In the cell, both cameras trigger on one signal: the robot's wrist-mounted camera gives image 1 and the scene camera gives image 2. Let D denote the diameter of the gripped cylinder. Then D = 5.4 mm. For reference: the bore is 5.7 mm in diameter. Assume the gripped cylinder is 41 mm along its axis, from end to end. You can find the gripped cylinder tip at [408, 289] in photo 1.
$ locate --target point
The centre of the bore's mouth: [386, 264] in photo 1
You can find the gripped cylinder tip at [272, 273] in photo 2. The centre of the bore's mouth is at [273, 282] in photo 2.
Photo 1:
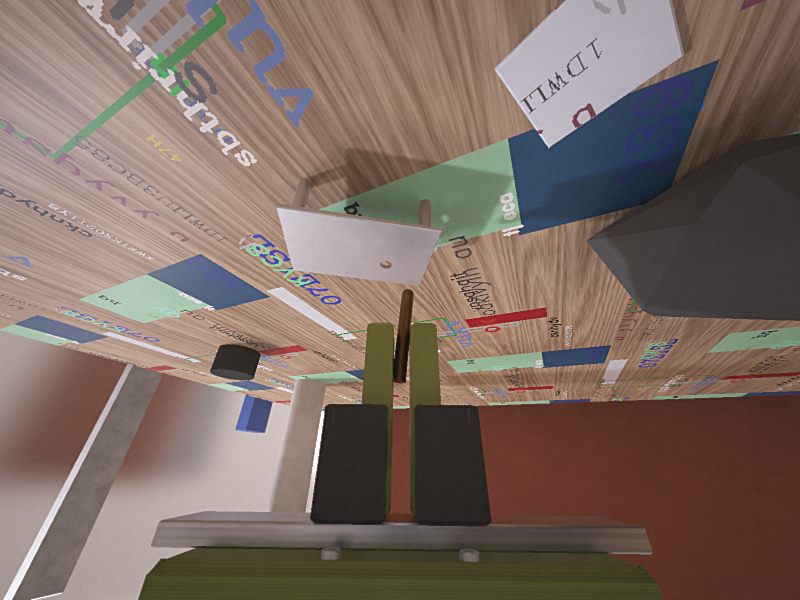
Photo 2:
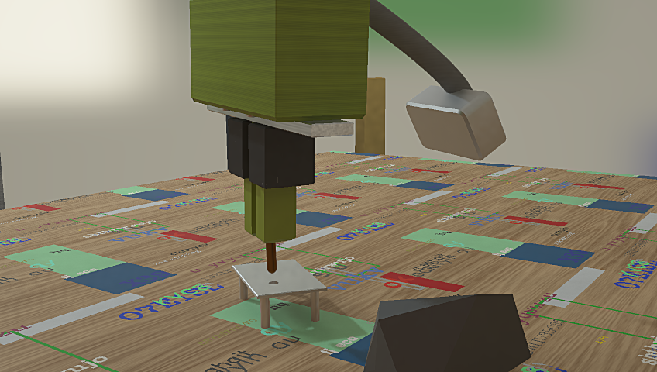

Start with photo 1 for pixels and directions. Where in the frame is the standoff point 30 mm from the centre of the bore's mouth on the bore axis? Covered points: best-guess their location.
[380, 325]

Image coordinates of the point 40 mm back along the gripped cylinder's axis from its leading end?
[399, 378]

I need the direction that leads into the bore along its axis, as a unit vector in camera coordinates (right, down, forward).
[0.05, -0.87, 0.50]

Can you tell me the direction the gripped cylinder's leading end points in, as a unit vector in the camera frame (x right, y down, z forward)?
[0.10, -0.87, 0.49]

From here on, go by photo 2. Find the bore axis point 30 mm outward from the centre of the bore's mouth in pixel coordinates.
[272, 231]

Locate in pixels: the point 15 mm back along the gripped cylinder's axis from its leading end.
[270, 246]

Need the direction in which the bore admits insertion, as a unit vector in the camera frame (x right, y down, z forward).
[0.01, 0.99, 0.17]

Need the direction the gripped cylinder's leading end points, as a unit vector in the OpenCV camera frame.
[0.04, 0.99, 0.13]

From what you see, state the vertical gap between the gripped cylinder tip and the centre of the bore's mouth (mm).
9.2 mm

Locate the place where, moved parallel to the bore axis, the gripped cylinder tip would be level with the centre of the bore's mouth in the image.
[272, 289]

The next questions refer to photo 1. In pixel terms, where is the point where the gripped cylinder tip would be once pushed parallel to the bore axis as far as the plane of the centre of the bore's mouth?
[409, 272]

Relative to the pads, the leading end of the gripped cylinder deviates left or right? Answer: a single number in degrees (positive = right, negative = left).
5

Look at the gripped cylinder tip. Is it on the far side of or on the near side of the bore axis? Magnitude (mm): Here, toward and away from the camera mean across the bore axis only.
far side, 5.0 mm

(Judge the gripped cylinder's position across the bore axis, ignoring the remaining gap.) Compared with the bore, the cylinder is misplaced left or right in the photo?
Right

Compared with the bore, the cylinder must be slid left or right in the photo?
Left

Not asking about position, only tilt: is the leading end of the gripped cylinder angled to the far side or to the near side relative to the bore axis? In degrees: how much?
near side, 1°

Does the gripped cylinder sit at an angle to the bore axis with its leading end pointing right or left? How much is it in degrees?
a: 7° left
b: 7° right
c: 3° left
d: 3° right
d

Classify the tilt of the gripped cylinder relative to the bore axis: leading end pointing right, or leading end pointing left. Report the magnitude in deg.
right, 3°
